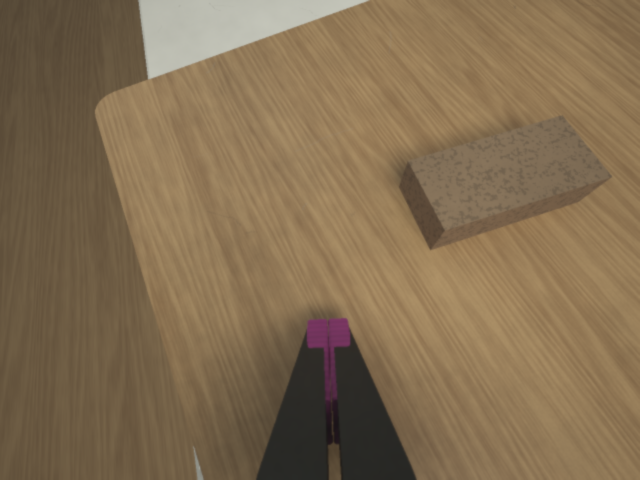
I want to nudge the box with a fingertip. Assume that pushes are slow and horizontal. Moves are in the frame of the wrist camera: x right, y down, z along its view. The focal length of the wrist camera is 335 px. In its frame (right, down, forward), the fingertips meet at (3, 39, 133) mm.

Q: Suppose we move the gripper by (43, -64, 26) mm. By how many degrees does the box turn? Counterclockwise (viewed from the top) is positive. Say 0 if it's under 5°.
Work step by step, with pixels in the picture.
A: The push goes from (328, 338) to (417, 187).
In the picture, it goes mostly up.
The center of mass is at (496, 182). Projected to the push's height, it's at (493, 186).
The push's line passes left of the center of mass.
Pushing up, left of the center of mass, turns it clockwise.
Answer: -13

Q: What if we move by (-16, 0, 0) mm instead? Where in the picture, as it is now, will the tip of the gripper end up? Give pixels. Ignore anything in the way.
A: (287, 338)

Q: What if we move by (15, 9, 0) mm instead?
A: (365, 360)

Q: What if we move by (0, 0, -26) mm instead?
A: (330, 361)

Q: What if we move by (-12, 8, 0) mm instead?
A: (298, 358)
